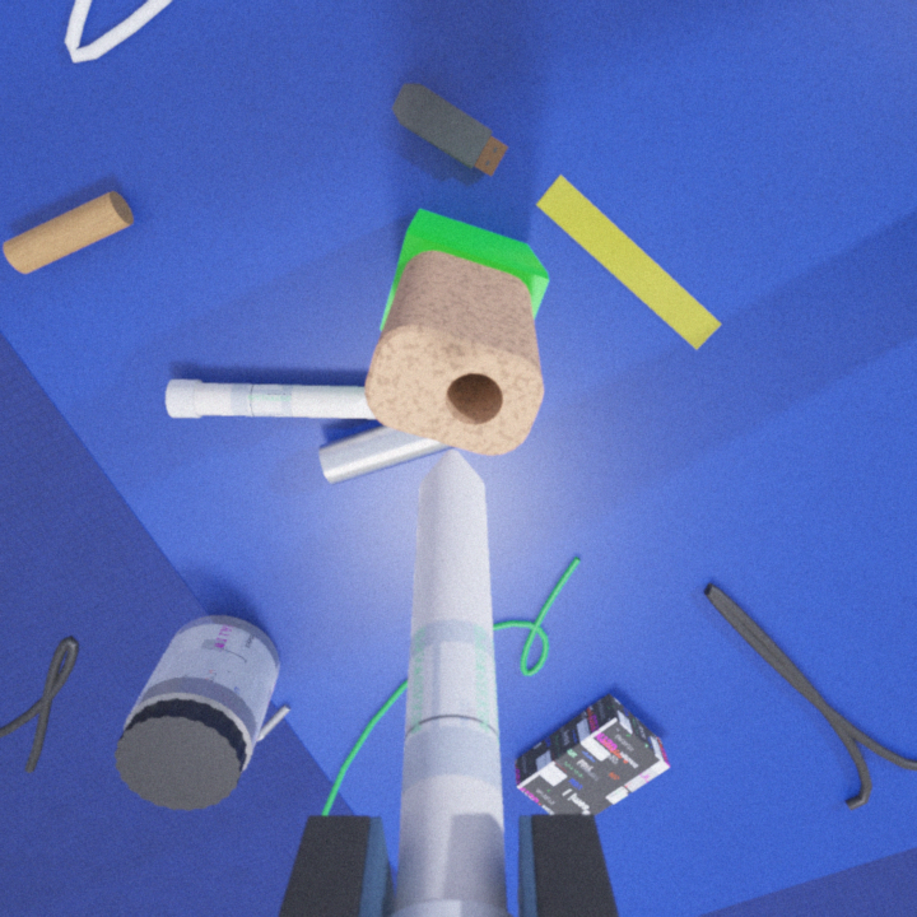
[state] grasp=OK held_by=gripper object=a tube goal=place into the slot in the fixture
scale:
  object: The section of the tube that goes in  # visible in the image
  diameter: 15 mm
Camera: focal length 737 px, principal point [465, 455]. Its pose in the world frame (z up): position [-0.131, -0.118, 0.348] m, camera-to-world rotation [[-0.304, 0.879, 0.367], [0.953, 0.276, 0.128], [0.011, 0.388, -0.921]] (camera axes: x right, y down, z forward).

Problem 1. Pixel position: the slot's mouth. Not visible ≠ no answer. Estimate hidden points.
[474, 399]
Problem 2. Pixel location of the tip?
[451, 456]
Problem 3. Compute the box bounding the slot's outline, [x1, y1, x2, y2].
[445, 372, 503, 424]
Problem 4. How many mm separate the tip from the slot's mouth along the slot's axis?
25.0 mm
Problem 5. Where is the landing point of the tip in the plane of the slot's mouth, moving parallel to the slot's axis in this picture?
[456, 409]
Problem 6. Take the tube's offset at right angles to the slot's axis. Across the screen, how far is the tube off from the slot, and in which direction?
4.7 mm to the left
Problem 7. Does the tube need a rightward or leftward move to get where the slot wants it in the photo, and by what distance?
Rightward, 4.7 mm
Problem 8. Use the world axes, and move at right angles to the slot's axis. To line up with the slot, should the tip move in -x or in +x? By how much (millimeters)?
-x, 4.4 mm
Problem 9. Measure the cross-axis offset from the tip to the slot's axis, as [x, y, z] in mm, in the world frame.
[-4.4, 3.7, 0.6]
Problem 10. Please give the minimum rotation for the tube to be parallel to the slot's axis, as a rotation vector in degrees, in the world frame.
[4, -5, -1]
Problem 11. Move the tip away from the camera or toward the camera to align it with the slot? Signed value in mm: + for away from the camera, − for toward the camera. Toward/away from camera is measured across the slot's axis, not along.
-3.4
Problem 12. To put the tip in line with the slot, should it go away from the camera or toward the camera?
toward
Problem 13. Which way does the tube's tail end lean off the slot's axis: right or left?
right
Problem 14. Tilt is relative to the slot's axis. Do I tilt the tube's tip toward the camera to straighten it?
No.
